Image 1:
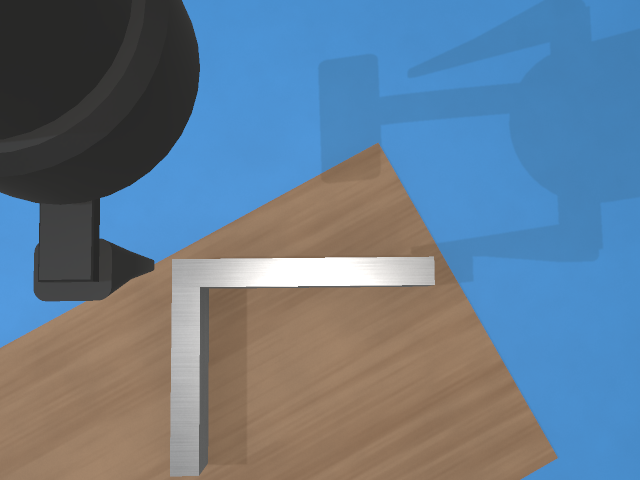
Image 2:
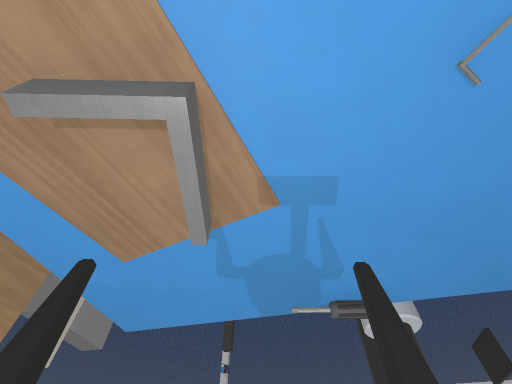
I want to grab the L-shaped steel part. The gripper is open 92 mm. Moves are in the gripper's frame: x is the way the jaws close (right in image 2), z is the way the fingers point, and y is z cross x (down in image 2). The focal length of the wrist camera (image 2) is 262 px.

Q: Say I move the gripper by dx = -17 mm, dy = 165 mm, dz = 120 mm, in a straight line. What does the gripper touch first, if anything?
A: Nothing

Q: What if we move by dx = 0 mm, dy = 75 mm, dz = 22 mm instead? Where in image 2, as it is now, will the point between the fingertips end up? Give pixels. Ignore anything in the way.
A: (235, 308)

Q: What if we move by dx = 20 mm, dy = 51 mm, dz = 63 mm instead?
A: (269, 231)

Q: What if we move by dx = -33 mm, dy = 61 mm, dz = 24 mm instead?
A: (176, 291)

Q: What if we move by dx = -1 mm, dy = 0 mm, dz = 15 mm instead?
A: (226, 231)

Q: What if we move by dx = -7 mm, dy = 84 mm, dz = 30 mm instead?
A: (225, 303)

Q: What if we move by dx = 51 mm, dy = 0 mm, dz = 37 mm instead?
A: (341, 198)

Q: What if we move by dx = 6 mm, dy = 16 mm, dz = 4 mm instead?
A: (241, 278)
